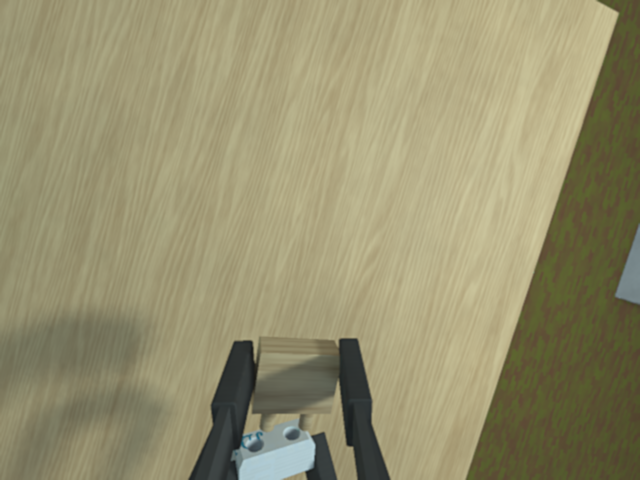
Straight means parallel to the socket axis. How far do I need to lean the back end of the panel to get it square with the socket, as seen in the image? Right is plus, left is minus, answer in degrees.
-6.2°
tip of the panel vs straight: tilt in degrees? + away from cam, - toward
-2.2°
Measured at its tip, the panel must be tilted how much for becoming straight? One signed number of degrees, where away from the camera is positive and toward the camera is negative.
+2.2°
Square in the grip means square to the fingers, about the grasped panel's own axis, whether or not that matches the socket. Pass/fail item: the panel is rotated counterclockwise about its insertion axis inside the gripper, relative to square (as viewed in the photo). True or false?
True
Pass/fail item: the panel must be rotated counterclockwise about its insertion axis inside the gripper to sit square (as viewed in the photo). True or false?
False
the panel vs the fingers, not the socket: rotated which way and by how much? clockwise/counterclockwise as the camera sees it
counterclockwise, 10.8°
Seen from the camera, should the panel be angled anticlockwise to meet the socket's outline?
Yes
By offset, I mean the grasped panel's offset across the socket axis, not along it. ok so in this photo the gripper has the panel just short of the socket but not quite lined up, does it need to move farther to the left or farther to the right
farther to the left
